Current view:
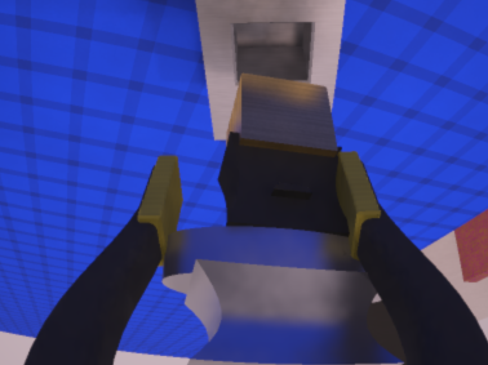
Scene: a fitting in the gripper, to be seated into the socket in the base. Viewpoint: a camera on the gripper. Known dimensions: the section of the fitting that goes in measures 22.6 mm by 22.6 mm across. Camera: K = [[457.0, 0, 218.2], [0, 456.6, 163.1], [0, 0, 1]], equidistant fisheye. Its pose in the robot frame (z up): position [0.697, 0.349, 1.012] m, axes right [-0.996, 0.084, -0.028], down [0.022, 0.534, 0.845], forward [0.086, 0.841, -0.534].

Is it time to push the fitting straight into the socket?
No. Twist the fitting 13 degrees counterclockwise, as seen from its rear end. Shift the fitting 0.8 mm right. Then slide it straight in.

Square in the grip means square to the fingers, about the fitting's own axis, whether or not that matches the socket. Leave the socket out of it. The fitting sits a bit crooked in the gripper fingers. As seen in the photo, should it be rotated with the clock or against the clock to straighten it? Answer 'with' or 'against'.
against

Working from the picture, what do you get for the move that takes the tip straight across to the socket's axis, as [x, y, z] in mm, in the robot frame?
[-0.8, 0.2, 0.0]

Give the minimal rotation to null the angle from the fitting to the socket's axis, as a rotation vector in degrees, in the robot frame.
[0, 0, 0]

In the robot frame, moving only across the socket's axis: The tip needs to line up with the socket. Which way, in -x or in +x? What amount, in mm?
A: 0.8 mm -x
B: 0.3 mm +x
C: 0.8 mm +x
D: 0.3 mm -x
A

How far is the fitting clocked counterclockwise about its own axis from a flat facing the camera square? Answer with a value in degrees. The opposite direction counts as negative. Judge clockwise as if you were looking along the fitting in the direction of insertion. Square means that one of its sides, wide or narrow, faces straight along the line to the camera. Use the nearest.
-17

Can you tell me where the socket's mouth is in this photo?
(272, 55)

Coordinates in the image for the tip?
(274, 108)

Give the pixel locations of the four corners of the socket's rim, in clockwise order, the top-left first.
(233, 25), (312, 23), (308, 82), (237, 83)

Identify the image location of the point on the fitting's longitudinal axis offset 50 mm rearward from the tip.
(282, 280)

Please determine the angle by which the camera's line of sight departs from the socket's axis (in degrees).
39 degrees

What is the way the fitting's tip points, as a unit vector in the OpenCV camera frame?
[0.04, -0.79, 0.61]

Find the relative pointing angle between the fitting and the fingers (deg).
21 degrees

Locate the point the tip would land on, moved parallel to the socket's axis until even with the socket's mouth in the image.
(270, 54)
